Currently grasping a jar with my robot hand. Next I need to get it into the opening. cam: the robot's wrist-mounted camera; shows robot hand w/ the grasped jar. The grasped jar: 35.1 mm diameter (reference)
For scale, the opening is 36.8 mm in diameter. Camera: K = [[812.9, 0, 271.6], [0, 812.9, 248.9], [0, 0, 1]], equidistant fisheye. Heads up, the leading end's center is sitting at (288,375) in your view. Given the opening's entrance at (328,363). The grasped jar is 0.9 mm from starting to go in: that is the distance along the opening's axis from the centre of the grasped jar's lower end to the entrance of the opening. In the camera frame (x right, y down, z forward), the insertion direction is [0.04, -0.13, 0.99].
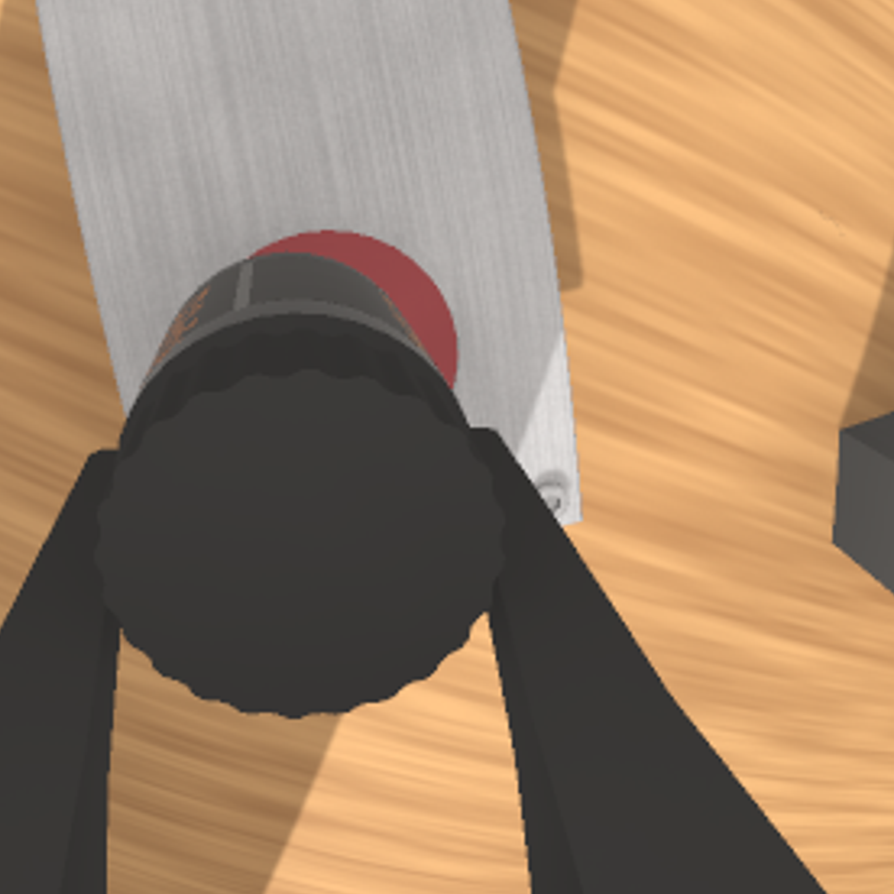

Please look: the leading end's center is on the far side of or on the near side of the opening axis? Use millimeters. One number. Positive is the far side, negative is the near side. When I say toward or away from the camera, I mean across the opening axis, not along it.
1.4
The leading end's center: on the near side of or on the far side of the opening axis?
Far side
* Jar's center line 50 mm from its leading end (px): (301,566)
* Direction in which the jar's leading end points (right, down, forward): [0.00, -0.16, 0.99]
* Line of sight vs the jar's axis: 18 degrees
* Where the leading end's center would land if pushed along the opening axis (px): (288,373)
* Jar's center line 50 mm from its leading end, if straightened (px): (276,552)
